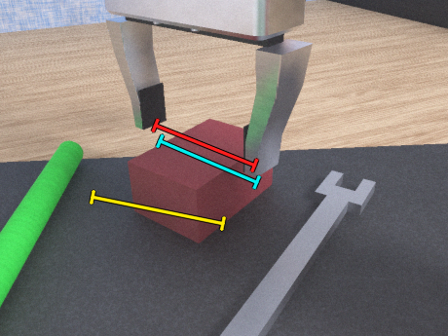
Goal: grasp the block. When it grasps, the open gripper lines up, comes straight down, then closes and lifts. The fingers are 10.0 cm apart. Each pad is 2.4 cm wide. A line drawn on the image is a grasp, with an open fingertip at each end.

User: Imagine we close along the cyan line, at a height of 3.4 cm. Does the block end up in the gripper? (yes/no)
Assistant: yes
